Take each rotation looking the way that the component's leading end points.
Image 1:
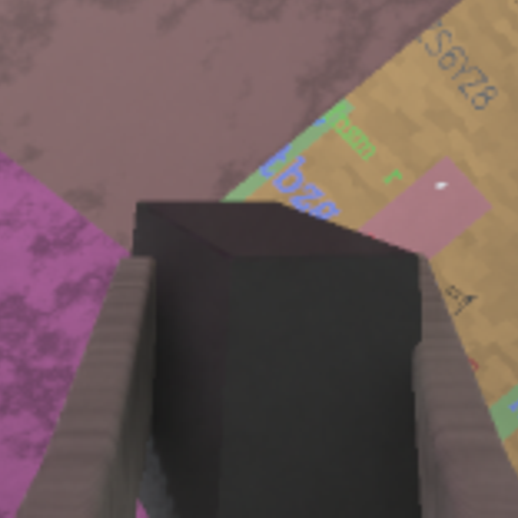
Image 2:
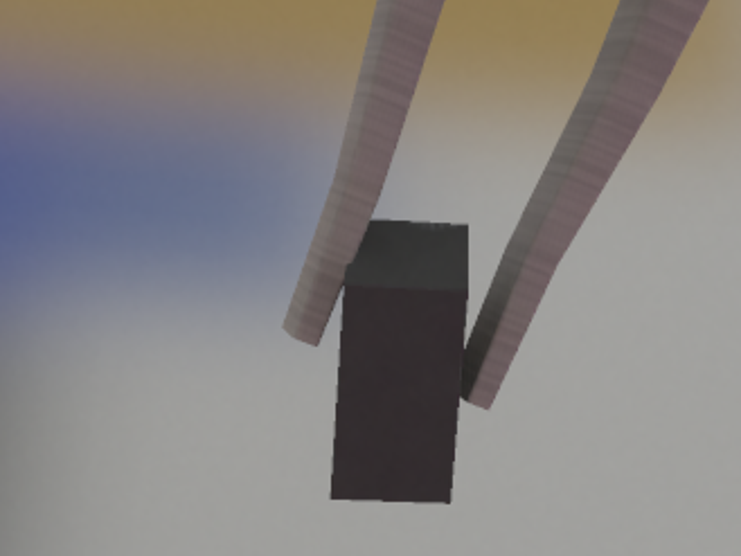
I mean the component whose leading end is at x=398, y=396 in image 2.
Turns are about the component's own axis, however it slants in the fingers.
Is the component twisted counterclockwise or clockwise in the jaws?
clockwise
